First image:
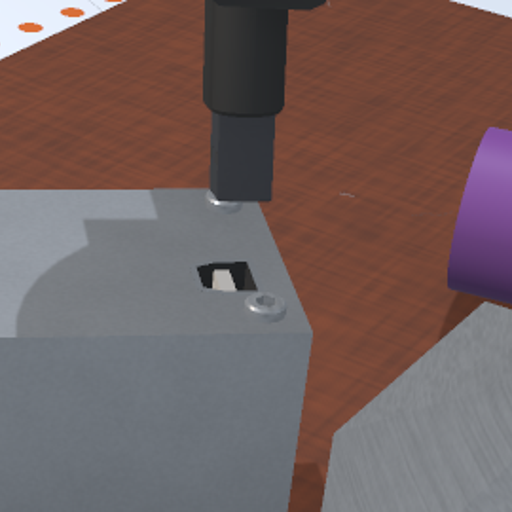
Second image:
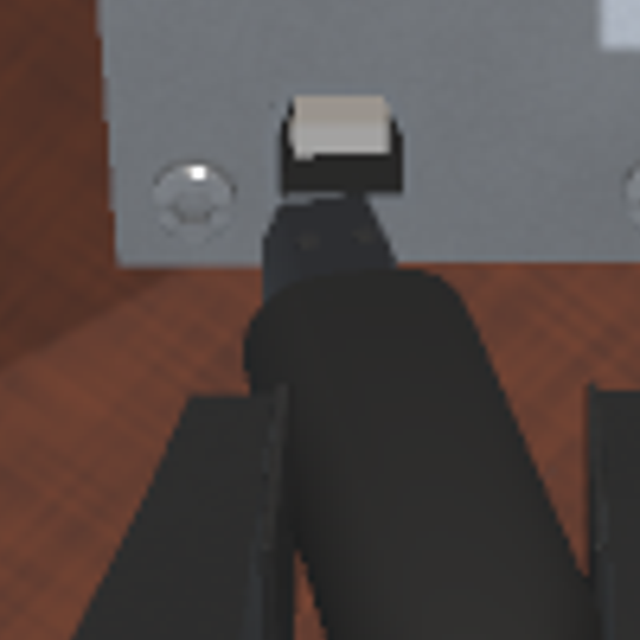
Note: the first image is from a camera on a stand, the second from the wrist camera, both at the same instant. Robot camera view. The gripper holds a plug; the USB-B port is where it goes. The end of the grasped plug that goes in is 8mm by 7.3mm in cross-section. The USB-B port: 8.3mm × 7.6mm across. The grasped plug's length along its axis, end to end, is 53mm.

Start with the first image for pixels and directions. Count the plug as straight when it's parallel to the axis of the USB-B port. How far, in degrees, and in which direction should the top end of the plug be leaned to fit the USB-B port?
4° to the right
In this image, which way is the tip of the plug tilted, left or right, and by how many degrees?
Right, 4 degrees
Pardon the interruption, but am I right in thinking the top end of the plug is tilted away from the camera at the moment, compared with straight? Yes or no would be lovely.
Yes
